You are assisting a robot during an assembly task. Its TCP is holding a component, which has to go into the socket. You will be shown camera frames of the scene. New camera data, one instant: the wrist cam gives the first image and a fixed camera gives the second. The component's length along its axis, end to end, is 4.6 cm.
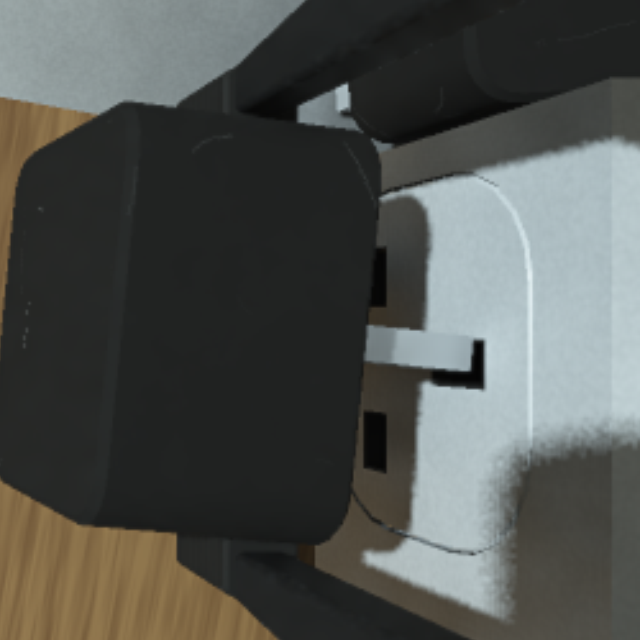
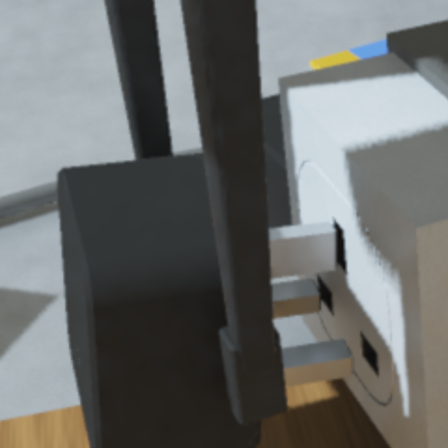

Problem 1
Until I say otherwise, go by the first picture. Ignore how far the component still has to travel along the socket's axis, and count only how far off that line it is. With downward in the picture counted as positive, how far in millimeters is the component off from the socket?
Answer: -1.2 mm
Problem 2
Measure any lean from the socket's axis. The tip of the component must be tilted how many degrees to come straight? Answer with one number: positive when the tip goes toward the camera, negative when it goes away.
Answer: +6°
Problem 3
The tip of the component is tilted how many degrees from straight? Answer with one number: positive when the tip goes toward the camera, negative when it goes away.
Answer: -6°
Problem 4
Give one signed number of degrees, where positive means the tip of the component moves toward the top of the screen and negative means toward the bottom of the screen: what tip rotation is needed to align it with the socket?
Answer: 6
